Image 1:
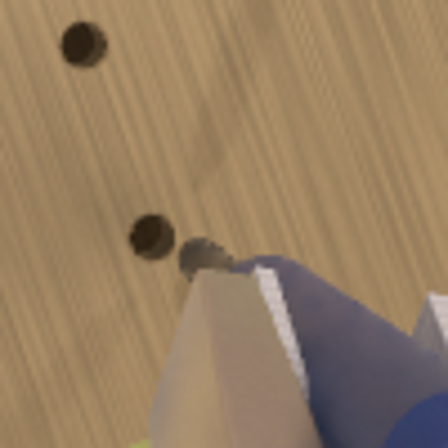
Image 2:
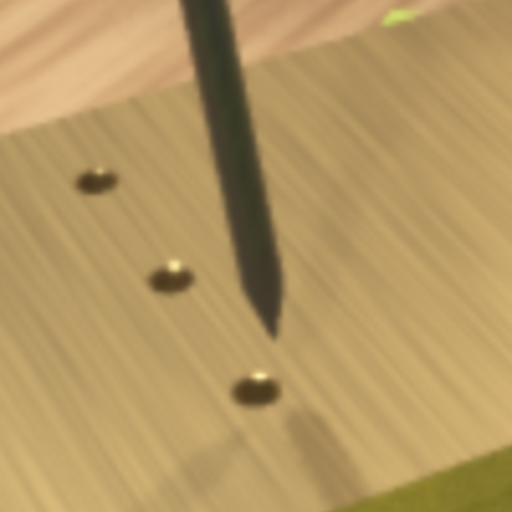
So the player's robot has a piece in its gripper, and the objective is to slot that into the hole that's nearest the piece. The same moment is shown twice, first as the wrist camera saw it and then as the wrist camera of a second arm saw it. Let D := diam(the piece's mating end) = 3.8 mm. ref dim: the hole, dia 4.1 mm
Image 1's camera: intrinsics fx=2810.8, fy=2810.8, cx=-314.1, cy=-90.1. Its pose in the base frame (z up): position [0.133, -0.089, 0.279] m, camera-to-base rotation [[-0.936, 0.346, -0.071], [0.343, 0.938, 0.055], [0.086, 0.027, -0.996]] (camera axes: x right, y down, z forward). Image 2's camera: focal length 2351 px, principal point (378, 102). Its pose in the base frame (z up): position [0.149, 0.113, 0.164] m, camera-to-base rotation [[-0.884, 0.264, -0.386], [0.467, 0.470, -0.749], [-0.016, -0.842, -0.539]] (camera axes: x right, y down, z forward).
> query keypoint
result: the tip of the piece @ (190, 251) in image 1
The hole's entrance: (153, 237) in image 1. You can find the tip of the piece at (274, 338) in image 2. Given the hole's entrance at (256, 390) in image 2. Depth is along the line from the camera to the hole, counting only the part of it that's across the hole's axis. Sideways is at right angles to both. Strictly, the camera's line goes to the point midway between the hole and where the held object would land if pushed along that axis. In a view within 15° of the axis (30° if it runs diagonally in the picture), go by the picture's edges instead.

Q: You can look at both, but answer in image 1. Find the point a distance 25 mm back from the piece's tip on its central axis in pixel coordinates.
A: (234, 287)
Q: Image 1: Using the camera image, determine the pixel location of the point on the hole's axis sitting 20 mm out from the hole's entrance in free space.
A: (214, 272)
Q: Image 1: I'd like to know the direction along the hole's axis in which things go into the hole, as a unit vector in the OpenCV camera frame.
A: [-0.09, -0.03, 1.00]
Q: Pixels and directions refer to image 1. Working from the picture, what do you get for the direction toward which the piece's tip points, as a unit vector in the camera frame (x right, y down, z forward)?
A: [0.04, 0.01, 1.00]
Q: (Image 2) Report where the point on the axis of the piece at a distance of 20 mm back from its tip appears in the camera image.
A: (233, 143)
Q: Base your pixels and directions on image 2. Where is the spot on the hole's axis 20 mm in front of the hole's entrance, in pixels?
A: (245, 202)
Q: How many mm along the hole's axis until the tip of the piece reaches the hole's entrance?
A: 5.9 mm
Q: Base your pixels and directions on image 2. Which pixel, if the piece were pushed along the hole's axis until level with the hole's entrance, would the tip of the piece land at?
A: (276, 391)
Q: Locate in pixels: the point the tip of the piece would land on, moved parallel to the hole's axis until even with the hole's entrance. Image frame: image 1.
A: (172, 241)
